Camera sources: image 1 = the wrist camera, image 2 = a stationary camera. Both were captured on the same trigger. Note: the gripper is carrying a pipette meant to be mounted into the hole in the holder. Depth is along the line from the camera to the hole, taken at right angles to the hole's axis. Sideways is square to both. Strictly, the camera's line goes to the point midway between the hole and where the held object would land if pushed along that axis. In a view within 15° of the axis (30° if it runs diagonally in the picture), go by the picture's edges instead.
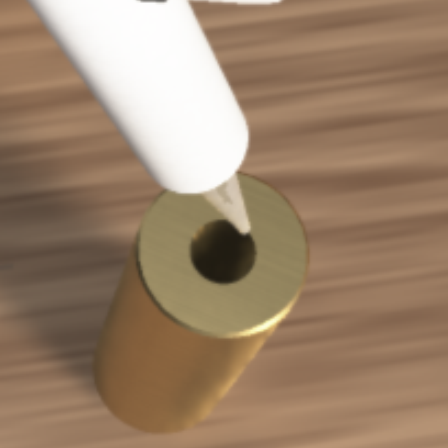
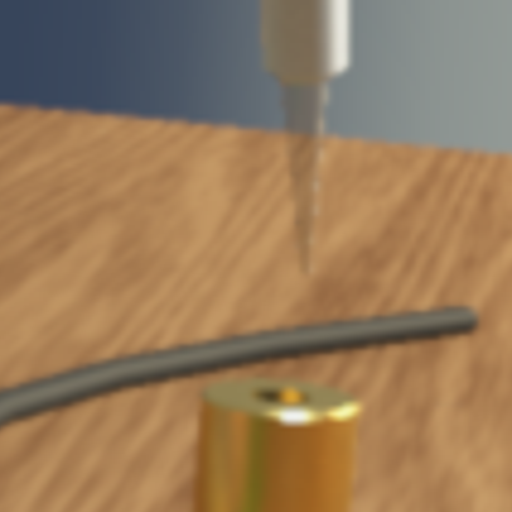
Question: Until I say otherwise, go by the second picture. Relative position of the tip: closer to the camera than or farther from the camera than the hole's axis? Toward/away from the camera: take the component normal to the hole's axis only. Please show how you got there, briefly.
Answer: The second picture: tip at [305, 273], hole at [280, 396]
The first picture: tip at [244, 228], hole at [223, 251]
Let g be the gap along the axis, d the offset away from the second picture's camera, and s the offset to the right in the second picture
s ≈ 1.7 mm
In the second picture it looks 14.4 mm out along the axis: 0.98 g + 0.22 d = 14.4
In the first picture it looks 0.7 mm across the axis (right is positive): 0.72 d + 0.7 s = 0.7
Solving: g = 14.8 mm, d = -0.7 mm
=> closer
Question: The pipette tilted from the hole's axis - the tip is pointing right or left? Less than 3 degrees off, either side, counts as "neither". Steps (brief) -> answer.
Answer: Tip at [305, 273]
30 mm back along its center line: [303, 39]
If it were straight, that would be at [326, 19]
The difference has a component of 21.0 px left
At about 8.87 px/mm, that's 21.0 / 8.87 = 2.4 mm
Its back end leans asin(2.4 / 30) = 5° that way, so its tip points right
=> right
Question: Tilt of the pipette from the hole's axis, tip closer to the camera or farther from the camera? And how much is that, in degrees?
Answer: farther, 18 degrees
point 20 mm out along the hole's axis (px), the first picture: [254, 194]
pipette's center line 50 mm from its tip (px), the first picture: [133, 39]
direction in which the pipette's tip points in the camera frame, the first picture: [0.30, 0.18, 0.94]
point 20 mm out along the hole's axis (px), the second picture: [294, 229]
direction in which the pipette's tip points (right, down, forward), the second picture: [-0.03, 0.89, 0.45]
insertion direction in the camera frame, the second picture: [-0.09, 0.98, 0.16]
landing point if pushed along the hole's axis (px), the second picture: [295, 398]
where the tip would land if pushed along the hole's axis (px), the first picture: [221, 268]
